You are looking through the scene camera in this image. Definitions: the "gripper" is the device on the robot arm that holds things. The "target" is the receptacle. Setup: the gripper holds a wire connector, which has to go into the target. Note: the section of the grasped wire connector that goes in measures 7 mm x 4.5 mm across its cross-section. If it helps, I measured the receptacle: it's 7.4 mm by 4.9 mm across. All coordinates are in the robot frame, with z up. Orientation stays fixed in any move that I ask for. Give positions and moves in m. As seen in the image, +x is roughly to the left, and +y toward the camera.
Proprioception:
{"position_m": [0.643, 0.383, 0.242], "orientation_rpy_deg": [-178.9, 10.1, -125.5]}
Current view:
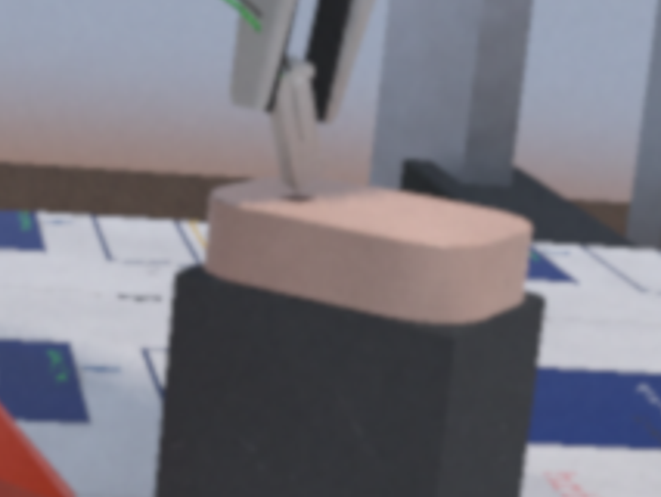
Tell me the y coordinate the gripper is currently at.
0.383 m
